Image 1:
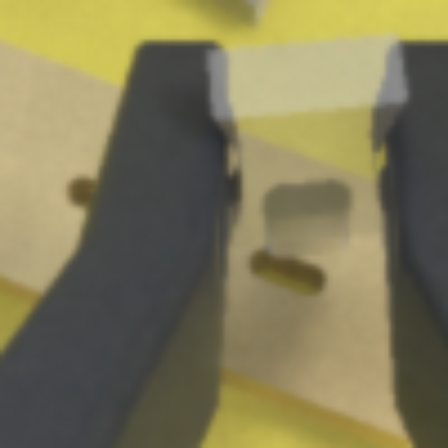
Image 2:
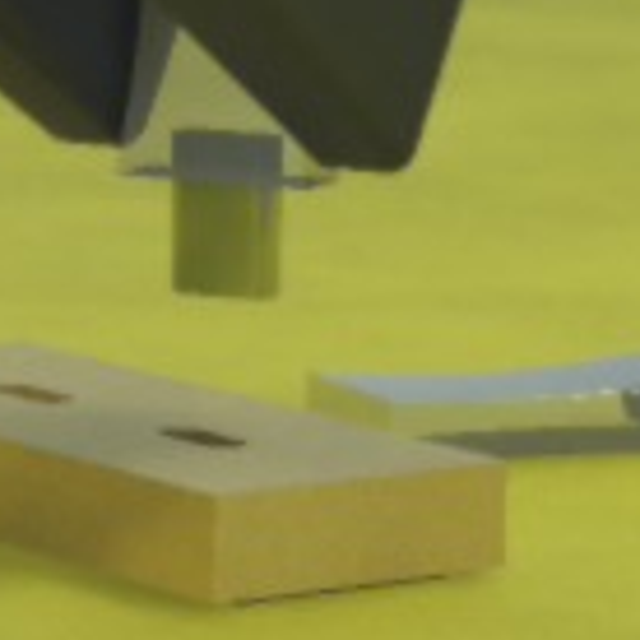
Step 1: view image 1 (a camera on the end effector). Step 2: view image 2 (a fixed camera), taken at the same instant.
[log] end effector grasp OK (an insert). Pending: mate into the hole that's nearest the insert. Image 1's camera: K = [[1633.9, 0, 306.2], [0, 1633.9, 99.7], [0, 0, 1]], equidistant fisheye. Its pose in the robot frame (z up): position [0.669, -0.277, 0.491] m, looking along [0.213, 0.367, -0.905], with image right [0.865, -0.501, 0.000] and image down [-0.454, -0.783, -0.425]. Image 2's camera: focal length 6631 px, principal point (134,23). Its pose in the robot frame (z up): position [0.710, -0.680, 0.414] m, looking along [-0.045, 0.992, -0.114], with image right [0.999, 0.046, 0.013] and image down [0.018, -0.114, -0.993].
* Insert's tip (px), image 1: (306,241)
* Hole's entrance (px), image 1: (287,271)
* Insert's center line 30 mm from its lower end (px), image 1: (307,110)
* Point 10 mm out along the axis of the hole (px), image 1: (286,238)
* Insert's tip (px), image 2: (225,294)
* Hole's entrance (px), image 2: (201,437)
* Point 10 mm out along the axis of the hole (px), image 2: (203,294)
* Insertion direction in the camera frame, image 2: [-0.01, 0.99, 0.11]
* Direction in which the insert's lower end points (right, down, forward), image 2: [-0.01, 0.99, 0.11]
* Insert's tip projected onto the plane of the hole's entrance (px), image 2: (223,441)
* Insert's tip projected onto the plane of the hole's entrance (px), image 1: (306,275)
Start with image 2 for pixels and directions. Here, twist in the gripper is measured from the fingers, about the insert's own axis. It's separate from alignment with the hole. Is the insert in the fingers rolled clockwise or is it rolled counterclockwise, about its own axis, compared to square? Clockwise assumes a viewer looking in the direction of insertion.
Counterclockwise
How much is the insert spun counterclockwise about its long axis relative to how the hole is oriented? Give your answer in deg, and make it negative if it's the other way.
28
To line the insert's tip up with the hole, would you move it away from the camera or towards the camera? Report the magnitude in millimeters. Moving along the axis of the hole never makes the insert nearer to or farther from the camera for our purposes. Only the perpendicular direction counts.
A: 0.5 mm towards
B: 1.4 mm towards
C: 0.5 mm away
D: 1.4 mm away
D
